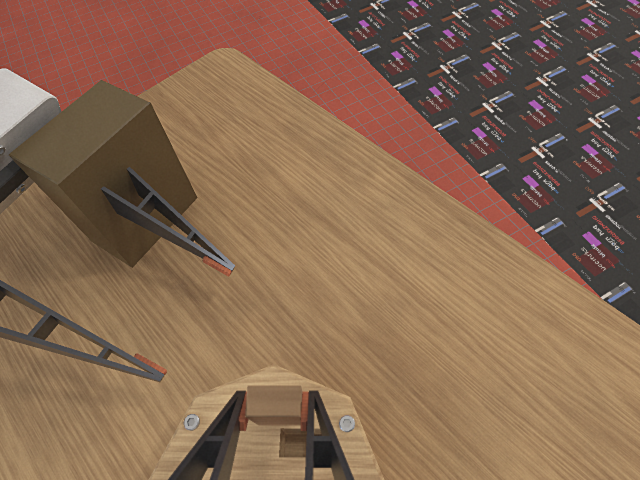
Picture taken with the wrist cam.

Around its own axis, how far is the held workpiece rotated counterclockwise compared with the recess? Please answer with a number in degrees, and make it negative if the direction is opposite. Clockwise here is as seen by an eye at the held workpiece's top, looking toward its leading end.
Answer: 1
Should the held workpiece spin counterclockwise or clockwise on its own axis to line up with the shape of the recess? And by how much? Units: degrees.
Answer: clockwise, 1 degree
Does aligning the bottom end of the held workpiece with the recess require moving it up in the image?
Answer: no
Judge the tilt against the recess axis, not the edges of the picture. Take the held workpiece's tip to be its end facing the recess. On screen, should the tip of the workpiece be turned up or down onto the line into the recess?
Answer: down
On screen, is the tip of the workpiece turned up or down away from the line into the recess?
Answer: up
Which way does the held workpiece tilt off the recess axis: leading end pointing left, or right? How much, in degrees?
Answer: left, 4 degrees
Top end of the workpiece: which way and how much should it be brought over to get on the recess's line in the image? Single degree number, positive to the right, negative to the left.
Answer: -4°
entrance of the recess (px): x=302, y=442
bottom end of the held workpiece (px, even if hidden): x=281, y=412
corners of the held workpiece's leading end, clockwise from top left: x=261, y=400, x=303, y=400, x=302, y=424, x=259, y=424
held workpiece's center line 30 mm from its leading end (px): x=274, y=402
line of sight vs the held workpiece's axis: 7 degrees
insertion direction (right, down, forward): [0.06, 0.52, 0.85]
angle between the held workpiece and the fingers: 42 degrees
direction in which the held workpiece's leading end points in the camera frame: [0.00, 0.44, 0.90]
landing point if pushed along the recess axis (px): x=285, y=417
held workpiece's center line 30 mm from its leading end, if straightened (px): x=268, y=393
